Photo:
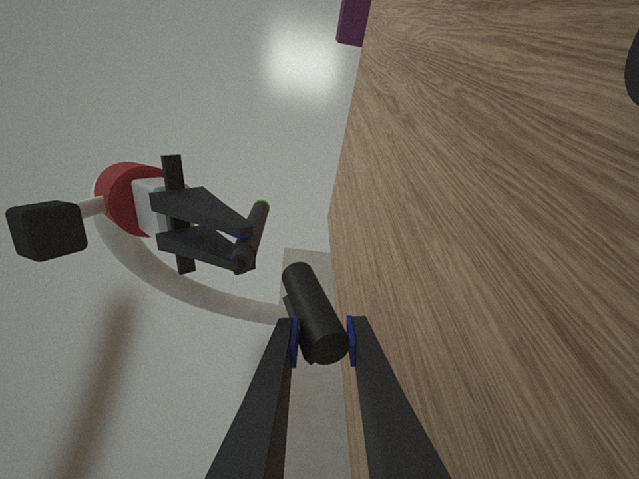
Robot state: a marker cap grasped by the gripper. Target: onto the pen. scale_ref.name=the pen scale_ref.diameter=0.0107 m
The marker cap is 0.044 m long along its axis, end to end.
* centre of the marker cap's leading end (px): [297, 275]
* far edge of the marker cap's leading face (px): [293, 288]
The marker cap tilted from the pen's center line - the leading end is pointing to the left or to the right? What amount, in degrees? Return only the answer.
left, 15.4°
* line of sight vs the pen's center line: 25.5°
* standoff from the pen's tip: 4.4 mm
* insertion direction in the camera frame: [-0.07, -0.32, 0.94]
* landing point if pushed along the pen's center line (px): [297, 271]
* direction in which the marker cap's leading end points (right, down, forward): [-0.30, -0.46, 0.84]
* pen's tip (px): [236, 272]
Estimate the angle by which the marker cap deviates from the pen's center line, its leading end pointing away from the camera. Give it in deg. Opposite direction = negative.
-6.8
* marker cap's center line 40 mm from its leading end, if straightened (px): [298, 327]
